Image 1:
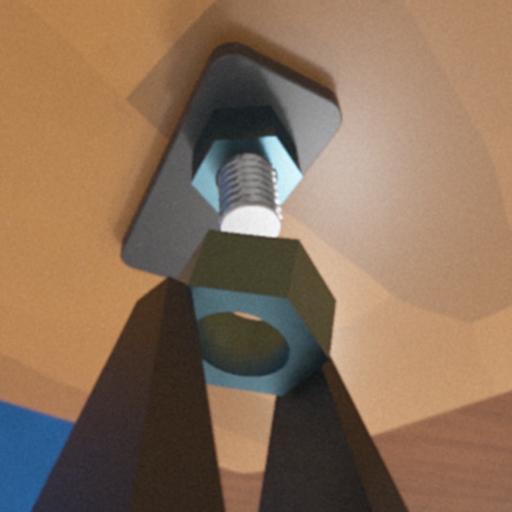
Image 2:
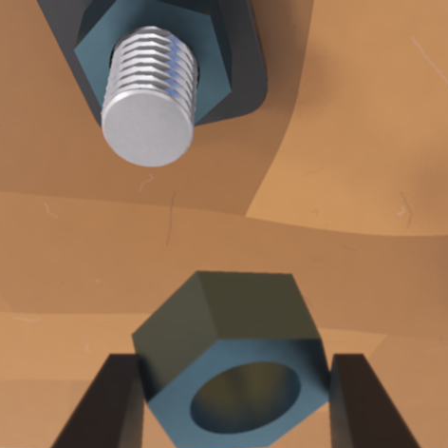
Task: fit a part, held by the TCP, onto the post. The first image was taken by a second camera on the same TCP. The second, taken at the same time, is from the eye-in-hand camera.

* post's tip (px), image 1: (250, 228)
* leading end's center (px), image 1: (254, 288)
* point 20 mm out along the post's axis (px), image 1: (255, 292)
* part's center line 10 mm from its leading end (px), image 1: (243, 330)
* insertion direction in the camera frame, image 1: [-0.05, -0.83, 0.56]
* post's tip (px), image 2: (147, 131)
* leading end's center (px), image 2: (223, 332)
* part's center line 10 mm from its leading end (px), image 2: (239, 381)
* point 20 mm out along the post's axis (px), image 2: (136, 213)
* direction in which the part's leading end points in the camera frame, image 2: [-0.26, -0.75, 0.61]
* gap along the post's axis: 33.2 mm
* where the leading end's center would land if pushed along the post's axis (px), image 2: (226, 190)
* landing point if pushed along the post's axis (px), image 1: (245, 168)
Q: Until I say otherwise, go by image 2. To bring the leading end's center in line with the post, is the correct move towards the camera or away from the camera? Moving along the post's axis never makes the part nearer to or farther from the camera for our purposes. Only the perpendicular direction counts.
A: towards
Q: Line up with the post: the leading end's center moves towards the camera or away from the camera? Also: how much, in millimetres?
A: 11.1 mm towards
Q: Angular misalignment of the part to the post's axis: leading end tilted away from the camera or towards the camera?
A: away
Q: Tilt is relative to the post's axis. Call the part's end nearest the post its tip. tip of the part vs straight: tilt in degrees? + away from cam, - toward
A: +6.6°
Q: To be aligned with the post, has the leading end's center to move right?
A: no
